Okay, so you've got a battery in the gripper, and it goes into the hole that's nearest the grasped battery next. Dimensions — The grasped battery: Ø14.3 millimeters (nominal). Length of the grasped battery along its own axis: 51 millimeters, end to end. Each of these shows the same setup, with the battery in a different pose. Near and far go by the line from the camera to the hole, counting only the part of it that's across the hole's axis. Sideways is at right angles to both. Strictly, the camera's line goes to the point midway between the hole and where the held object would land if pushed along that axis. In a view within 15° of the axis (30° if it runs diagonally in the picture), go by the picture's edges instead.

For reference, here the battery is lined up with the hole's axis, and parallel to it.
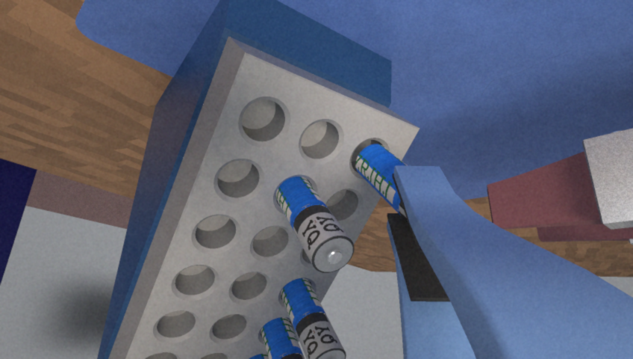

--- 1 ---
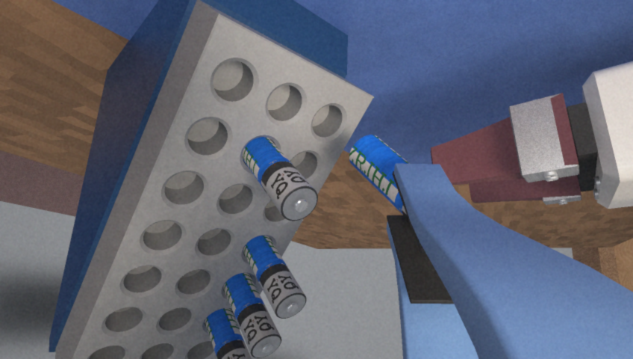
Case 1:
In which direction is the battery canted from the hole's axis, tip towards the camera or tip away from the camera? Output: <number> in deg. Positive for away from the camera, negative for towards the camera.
-4
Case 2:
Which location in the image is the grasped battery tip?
[364, 150]
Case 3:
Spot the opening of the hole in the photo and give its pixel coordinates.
[329, 122]
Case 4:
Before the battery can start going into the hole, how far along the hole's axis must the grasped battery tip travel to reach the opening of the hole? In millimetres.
26.9 mm
